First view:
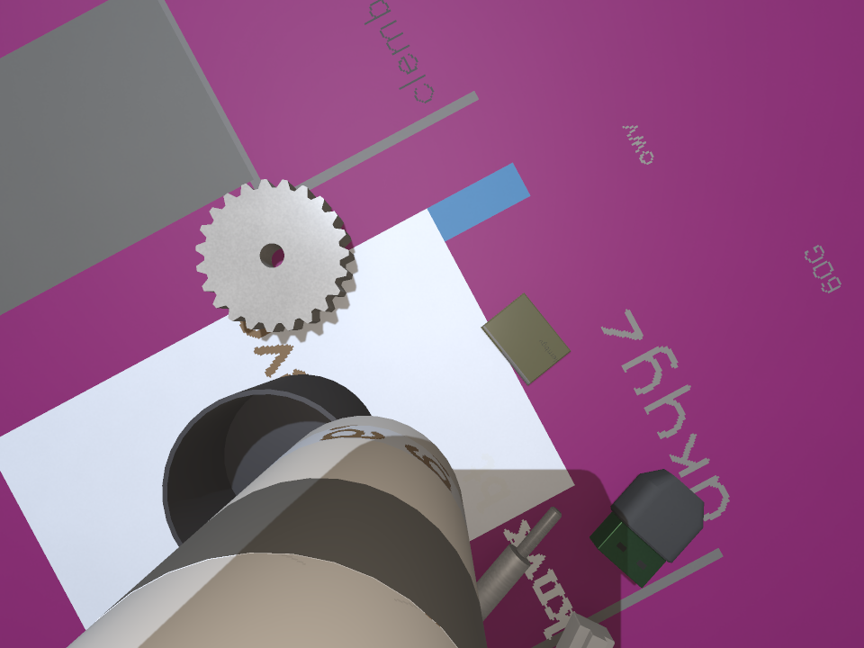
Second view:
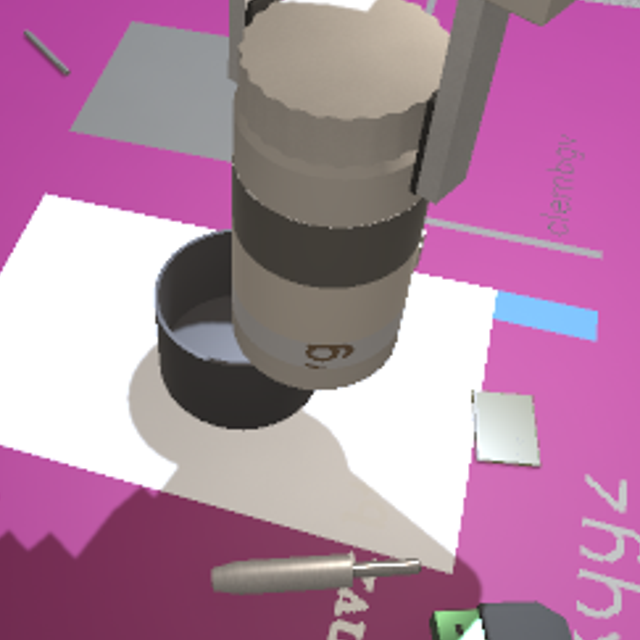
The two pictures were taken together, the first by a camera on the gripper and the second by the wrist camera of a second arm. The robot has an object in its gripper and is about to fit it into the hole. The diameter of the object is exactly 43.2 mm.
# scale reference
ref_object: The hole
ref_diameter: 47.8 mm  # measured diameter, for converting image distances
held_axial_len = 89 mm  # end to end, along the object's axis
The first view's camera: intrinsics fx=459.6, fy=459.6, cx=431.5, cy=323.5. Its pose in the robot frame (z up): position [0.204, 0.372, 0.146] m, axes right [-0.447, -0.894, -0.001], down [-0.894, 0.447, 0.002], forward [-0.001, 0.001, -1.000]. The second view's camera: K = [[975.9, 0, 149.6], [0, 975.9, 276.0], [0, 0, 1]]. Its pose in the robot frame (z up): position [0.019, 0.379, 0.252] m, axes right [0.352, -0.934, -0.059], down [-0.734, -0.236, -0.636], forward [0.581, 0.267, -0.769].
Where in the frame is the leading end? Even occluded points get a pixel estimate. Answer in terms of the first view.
(366, 510)
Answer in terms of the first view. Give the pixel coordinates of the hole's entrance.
(264, 491)
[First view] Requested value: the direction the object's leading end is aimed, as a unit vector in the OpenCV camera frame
[0.00, 0.00, 1.00]
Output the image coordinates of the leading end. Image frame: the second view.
(314, 325)
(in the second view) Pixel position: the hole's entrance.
(241, 293)
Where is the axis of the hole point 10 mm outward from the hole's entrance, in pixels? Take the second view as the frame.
(242, 270)
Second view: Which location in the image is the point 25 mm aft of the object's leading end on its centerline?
(321, 263)
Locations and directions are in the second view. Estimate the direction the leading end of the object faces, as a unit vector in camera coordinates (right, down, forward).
[0.06, 0.64, 0.77]
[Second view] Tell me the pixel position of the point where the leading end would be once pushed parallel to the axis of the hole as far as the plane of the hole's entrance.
(311, 347)
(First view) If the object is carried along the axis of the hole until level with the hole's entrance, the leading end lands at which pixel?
(372, 493)
